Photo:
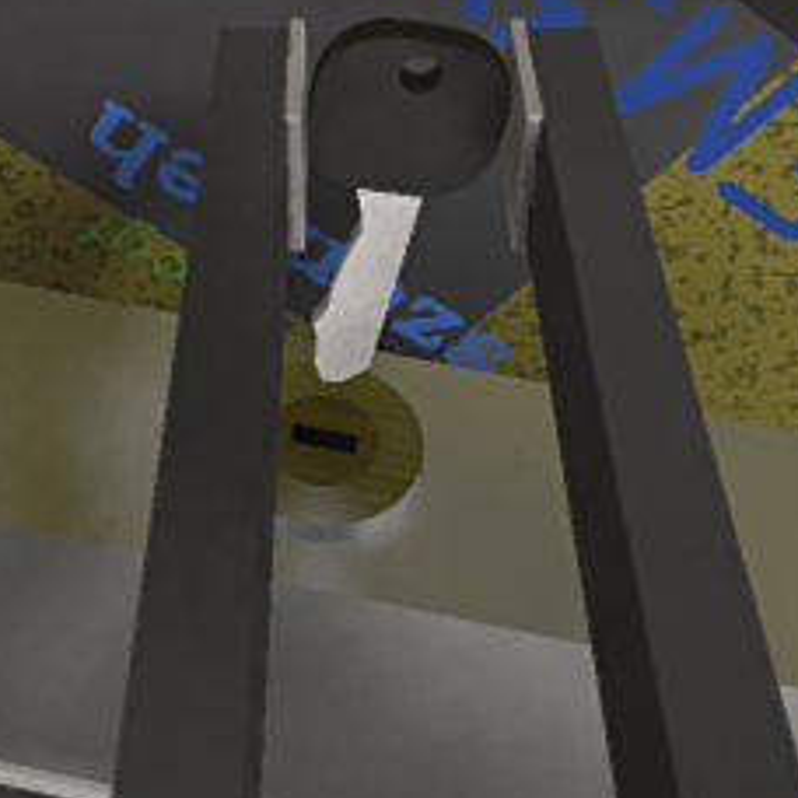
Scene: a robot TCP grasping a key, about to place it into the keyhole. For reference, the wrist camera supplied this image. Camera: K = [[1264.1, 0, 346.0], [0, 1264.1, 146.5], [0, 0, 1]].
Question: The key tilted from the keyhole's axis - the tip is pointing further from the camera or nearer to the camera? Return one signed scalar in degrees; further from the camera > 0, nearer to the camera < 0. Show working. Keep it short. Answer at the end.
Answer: If it were straight, the key would be seen about 41° from end-on
It's seen about 41° from end-on
Its rear end leans 41 - 41 = 0°
Answer: 0
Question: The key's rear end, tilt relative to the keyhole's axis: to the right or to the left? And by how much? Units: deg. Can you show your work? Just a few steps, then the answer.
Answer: Tip at [331, 373]
30 mm back along its center line: [388, 175]
If it were straight, that would be at [353, 168]
The difference has a component of 35.2 px to the right
At about 10.39 px/mm, that's 35.2 / 10.39 = 3.4 mm
Its rear end leans asin(3.4 / 30) = 7° that way, so its tip points to the left
Answer: 7 degrees right
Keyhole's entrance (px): [324, 439]
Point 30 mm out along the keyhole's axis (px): [344, 255]
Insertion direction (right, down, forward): [-0.08, 0.77, 0.63]
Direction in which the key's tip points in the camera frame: [-0.19, 0.75, 0.63]
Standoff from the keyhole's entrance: 11.7 mm
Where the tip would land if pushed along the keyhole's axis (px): [324, 439]
